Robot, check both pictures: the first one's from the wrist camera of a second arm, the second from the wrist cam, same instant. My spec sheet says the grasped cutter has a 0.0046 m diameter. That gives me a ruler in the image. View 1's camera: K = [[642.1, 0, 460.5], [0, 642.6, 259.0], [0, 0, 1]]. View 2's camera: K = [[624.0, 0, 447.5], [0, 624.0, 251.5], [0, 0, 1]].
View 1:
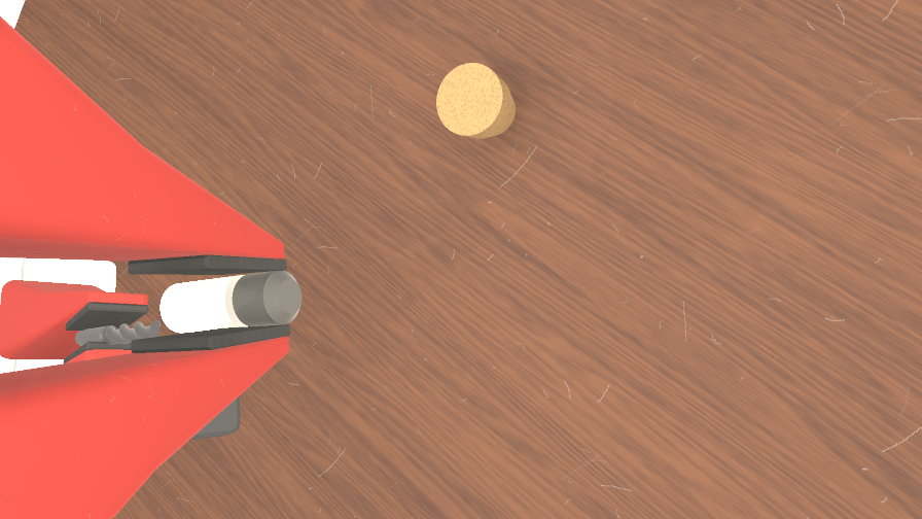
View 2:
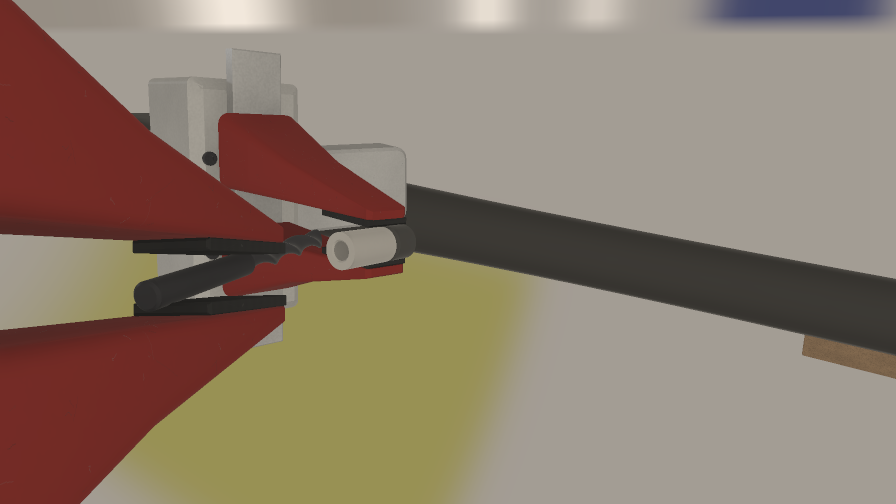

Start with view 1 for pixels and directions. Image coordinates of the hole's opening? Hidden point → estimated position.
[181, 308]
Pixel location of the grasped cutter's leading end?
[154, 330]
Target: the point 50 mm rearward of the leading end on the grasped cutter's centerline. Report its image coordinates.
[95, 336]
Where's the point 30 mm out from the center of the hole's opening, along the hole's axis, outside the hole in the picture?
[83, 318]
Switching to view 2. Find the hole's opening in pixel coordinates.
[340, 251]
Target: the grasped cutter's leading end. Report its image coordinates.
[317, 238]
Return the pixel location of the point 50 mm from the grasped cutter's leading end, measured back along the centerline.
[197, 279]
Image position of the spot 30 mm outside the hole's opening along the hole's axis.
[242, 266]
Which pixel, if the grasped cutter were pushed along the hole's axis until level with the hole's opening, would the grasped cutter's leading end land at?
[339, 235]
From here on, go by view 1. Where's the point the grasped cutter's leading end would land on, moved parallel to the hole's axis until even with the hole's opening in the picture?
[181, 328]
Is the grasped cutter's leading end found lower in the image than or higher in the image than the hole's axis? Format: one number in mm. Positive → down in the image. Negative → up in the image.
3.9
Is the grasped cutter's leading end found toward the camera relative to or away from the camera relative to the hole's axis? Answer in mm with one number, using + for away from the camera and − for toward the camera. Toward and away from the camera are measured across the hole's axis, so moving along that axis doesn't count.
-0.4
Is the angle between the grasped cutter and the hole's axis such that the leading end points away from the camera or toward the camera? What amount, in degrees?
toward, 22 deg
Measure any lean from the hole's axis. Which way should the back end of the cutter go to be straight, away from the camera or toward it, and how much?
Toward the camera, 22 degrees.
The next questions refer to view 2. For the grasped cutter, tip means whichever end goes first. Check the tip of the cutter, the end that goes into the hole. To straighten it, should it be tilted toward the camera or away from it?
Toward the camera
